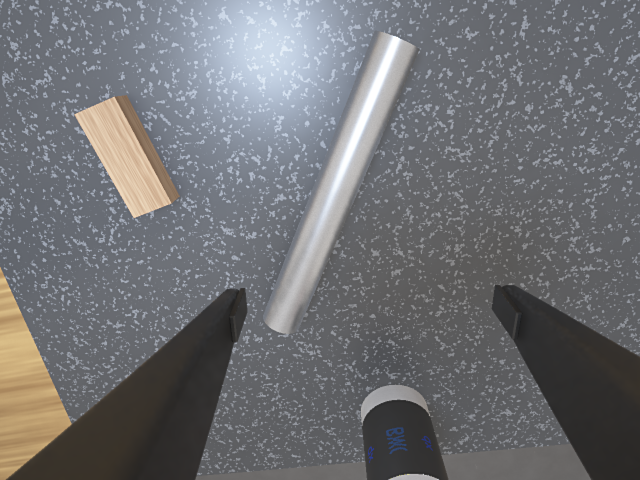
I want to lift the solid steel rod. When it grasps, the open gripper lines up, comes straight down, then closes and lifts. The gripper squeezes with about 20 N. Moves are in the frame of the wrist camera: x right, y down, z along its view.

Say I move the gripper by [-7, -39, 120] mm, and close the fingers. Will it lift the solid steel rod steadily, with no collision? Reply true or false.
false
